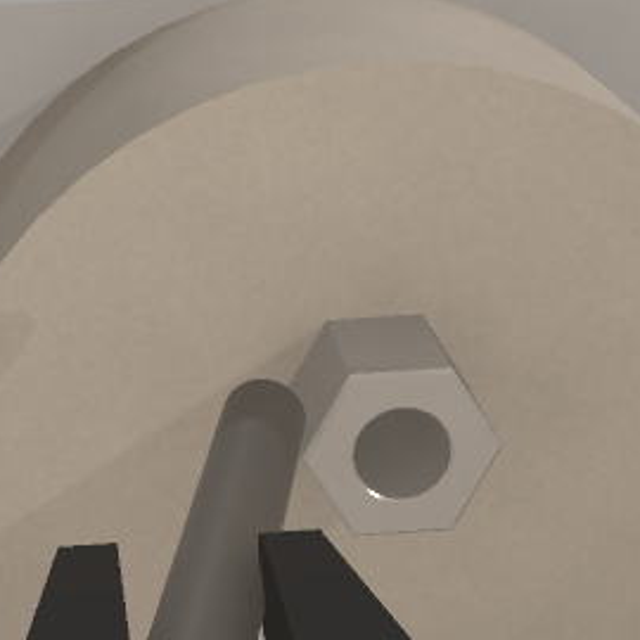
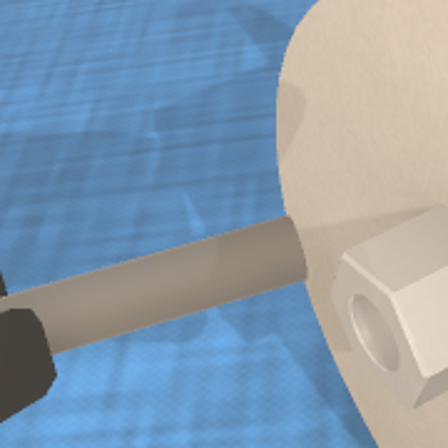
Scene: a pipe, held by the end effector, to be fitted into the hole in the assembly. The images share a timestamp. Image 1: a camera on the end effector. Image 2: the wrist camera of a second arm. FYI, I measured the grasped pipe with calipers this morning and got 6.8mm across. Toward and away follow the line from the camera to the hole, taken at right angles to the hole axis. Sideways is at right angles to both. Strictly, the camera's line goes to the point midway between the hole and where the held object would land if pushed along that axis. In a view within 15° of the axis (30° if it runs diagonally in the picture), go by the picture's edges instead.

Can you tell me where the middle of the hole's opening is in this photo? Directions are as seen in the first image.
(402, 455)
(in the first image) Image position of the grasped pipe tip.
(264, 418)
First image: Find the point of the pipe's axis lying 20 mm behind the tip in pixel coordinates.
(231, 535)
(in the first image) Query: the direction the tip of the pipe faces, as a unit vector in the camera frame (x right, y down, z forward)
[0.19, -0.23, 0.95]
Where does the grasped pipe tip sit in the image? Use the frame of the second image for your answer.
(296, 247)
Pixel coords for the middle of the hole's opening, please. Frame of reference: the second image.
(373, 334)
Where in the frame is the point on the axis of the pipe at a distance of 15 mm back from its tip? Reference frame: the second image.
(152, 289)
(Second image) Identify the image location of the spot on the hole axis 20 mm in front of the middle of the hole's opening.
(190, 429)
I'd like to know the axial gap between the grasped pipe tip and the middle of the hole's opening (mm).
1.0
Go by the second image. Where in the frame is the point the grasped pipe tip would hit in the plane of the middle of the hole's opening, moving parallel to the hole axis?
(305, 243)
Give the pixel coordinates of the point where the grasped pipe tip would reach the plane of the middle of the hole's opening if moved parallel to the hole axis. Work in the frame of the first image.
(262, 412)
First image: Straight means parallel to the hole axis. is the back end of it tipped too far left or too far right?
left
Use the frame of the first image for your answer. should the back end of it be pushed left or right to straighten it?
right
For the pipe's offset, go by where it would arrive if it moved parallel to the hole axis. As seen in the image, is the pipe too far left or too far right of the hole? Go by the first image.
Too far left
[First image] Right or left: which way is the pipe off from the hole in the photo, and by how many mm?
Left, 9.5 mm
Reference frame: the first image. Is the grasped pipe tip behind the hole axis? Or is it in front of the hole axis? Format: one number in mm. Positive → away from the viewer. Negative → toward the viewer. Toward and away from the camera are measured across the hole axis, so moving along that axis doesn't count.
-8.0
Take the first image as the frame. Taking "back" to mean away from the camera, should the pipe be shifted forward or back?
back
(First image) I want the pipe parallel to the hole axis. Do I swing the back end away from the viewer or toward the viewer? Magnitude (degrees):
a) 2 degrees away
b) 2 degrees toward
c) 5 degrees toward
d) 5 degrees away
d
